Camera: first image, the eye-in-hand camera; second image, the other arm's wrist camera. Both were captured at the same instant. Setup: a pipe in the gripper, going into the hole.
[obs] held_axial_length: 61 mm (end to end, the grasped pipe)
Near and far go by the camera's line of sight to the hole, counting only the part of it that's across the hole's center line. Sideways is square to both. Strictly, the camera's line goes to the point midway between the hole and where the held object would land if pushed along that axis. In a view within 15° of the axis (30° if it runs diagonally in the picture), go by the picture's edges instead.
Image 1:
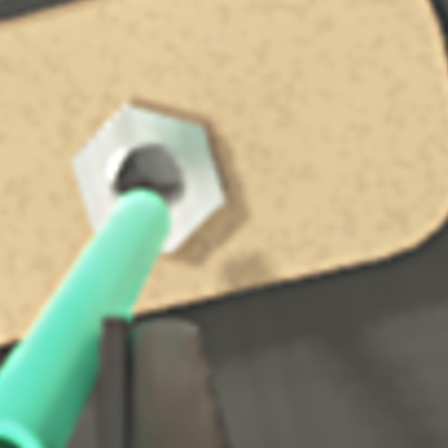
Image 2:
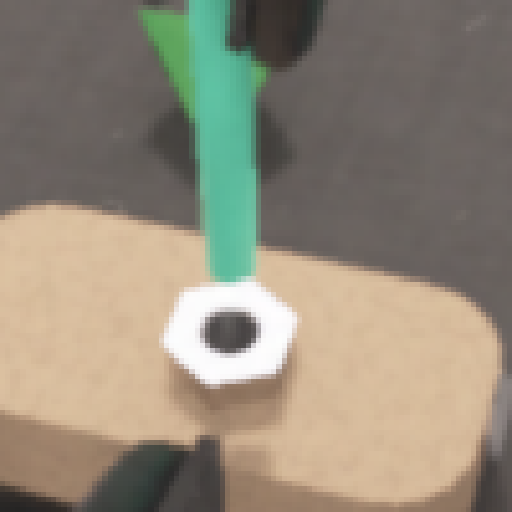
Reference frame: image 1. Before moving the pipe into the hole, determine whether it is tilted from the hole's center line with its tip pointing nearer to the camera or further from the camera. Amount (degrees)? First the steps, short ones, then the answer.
Tip at (142, 222)
50 mm back along its center line: (34, 405)
If it were straight, that would be at (34, 405)
The difference has a component of 0.0 px further from the camera
At about 13.19 px/mm, that's 0.0 / 13.19 = 0.0 mm
Its rear end leans asin(0.0 / 50) = 0° that way
Answer: 0°
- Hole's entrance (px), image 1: (147, 180)
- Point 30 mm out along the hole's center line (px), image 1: (100, 253)
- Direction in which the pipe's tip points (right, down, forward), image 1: [0.16, -0.23, 0.96]
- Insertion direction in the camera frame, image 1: [0.16, -0.23, 0.96]
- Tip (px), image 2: (231, 266)
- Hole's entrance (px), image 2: (229, 330)
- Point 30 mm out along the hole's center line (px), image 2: (220, 169)
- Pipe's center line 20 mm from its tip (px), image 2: (226, 150)
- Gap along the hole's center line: 14.7 mm
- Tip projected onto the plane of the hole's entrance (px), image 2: (235, 340)
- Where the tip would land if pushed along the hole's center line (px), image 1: (161, 188)
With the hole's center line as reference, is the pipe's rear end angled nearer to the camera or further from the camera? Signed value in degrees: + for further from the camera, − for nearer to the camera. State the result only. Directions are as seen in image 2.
0
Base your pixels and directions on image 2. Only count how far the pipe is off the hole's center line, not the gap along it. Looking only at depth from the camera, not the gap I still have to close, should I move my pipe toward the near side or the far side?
Toward the far side.
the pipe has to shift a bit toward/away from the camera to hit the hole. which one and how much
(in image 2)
away, 1.7 mm
